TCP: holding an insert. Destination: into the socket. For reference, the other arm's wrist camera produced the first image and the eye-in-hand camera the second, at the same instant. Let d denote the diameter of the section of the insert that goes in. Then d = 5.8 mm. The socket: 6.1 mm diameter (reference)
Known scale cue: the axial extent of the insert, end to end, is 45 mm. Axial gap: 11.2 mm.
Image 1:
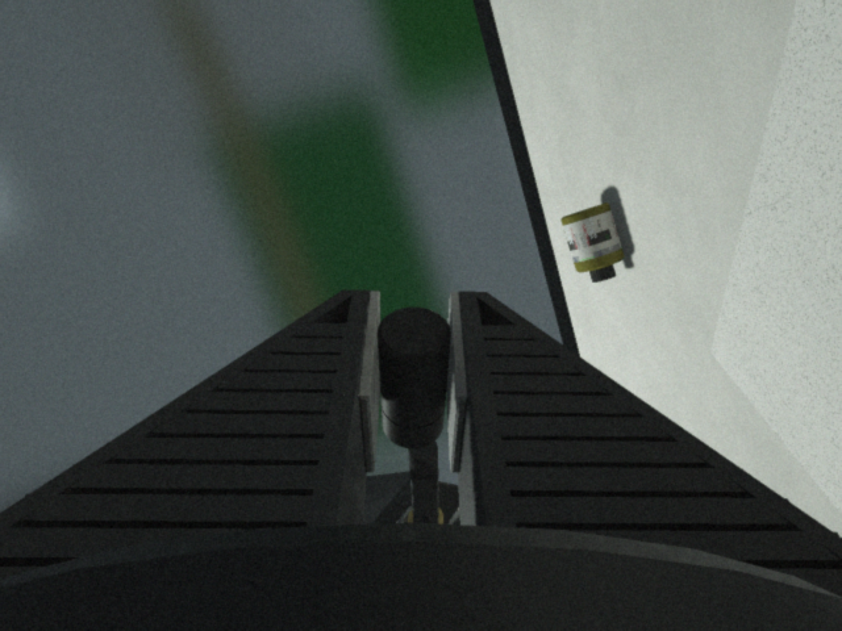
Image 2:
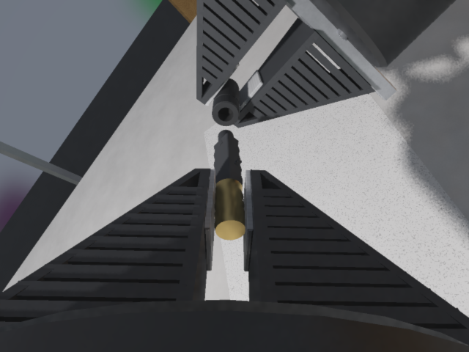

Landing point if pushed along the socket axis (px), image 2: [226, 121]
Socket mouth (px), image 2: [225, 114]
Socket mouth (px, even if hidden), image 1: [413, 423]
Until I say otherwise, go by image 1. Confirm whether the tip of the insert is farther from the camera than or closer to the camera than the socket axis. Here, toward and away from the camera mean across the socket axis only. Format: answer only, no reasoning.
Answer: Farther
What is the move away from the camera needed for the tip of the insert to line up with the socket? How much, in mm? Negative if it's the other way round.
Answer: -2.1
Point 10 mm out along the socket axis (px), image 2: [224, 127]
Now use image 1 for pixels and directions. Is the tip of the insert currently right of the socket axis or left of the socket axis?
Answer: Right
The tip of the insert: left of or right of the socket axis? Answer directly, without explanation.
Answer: Right
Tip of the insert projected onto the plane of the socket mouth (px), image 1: [424, 413]
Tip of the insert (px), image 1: [422, 447]
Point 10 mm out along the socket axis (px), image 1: [412, 453]
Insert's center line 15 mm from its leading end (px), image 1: [424, 486]
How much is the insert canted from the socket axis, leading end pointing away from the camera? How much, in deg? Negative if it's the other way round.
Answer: +2
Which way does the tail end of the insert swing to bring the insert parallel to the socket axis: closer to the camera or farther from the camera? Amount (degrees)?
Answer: 2° farther
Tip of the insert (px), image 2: [225, 136]
